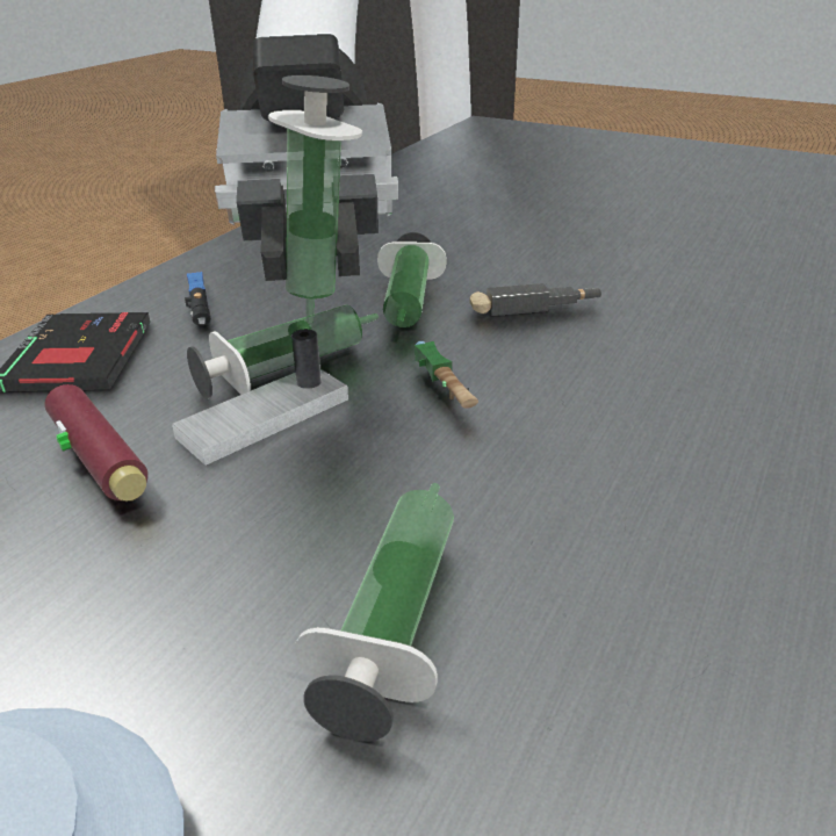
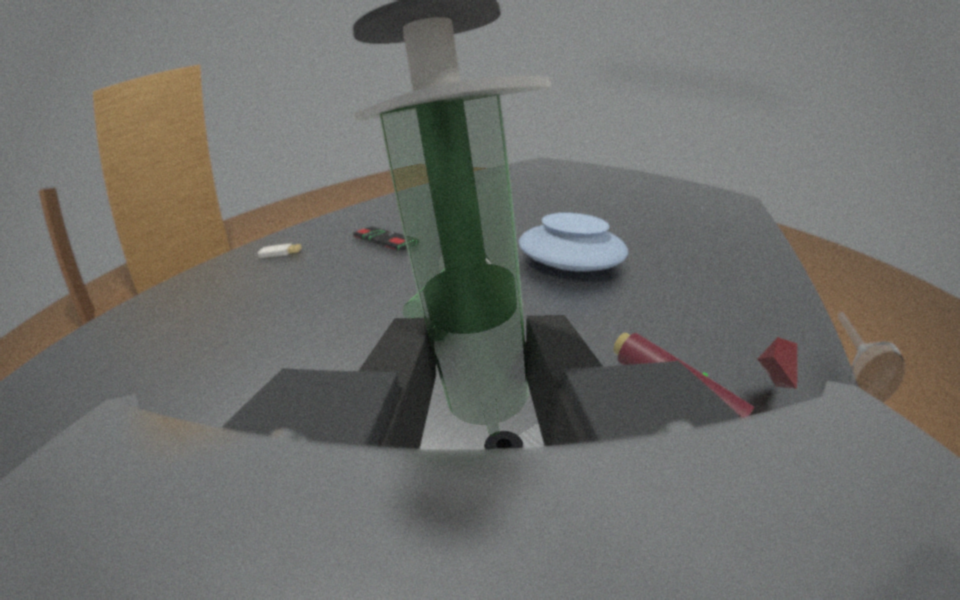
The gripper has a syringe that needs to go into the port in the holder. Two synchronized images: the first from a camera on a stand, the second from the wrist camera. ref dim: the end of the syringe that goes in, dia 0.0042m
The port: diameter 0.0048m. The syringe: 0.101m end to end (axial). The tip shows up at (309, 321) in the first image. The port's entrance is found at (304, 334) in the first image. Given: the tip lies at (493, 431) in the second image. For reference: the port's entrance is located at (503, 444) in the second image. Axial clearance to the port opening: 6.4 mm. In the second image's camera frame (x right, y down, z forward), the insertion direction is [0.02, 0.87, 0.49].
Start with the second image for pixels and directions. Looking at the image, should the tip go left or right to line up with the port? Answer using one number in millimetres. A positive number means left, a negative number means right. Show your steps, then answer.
Tip at (493, 431), port at (503, 444)
Gap along the axis ≈ 6.4 mm
Pushed straight in, it lands at (493, 444)
Its miss has a component of 10.3 px left
Scale that way ≈ 3.34 px/mm
Offset = 10.3 / 3.34 = 3.1 mm
Answer: -3.1

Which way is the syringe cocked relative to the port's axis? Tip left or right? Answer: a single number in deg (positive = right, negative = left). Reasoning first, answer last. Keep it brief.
Tip at (493, 431)
50 mm back along its center line: (467, 274)
If it were straight, that would be at (494, 271)
The difference has a component of 27.2 px left
At about 4.88 px/mm, that's 27.2 / 4.88 = 5.6 mm
Its top leans asin(5.6 / 50) = 6° that way, so its tip points right
Answer: 6

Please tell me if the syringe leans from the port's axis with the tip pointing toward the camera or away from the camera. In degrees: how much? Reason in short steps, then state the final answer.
If it were straight, the syringe would be seen about 39° from end-on
It's seen about 39° from end-on
Its top leans 39 - 39 = 0°
Answer: 0°
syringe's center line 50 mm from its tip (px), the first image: (312, 212)
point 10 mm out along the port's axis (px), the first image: (302, 314)
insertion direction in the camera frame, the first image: [0.01, 0.83, 0.55]
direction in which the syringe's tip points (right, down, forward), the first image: [-0.10, 0.84, 0.53]
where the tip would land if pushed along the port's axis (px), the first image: (310, 334)
